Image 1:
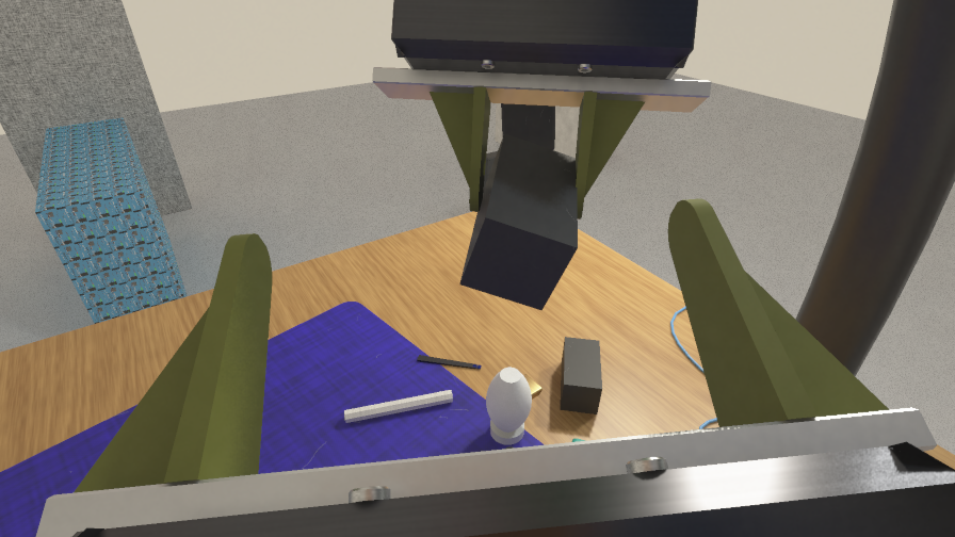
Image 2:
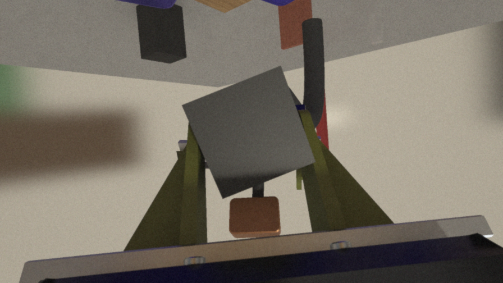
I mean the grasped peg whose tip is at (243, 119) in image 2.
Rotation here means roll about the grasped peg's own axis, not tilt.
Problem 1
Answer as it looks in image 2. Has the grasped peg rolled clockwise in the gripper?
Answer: no

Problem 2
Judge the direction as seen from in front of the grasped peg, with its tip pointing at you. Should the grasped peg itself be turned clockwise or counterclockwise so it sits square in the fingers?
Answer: counterclockwise
